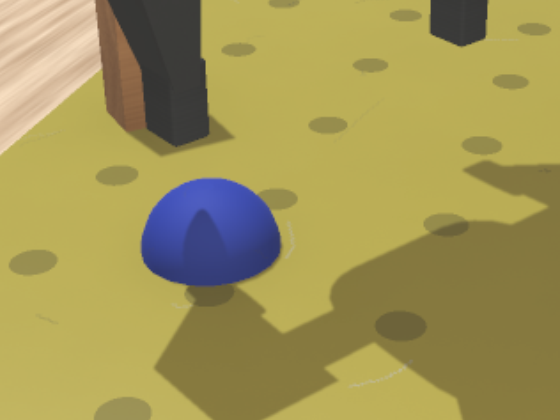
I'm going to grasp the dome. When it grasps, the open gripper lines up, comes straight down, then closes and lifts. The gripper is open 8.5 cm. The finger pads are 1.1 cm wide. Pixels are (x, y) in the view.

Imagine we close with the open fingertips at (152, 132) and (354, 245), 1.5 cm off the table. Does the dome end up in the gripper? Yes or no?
No
